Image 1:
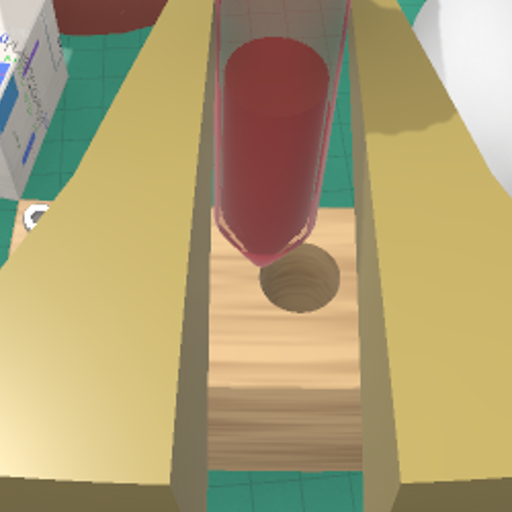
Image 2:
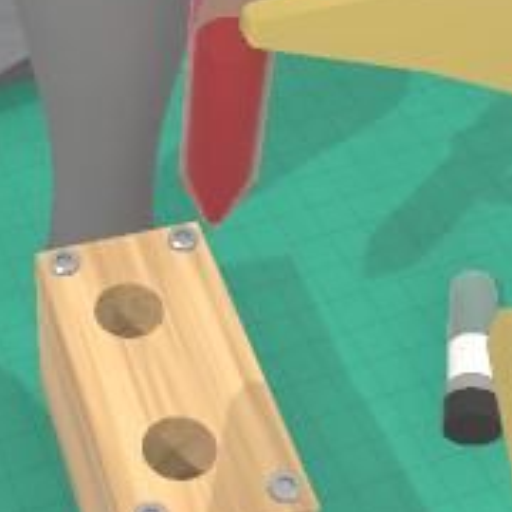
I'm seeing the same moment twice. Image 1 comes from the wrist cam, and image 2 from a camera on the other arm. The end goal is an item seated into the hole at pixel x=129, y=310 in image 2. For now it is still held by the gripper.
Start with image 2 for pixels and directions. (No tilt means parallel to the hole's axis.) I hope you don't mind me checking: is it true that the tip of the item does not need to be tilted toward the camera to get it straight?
Yes
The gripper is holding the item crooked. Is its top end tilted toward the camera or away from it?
away
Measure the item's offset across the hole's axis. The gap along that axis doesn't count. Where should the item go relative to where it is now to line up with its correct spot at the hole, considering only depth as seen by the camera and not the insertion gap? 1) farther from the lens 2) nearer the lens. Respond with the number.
1
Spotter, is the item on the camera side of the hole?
Yes
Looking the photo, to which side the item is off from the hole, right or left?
Right
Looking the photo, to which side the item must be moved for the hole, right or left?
Left
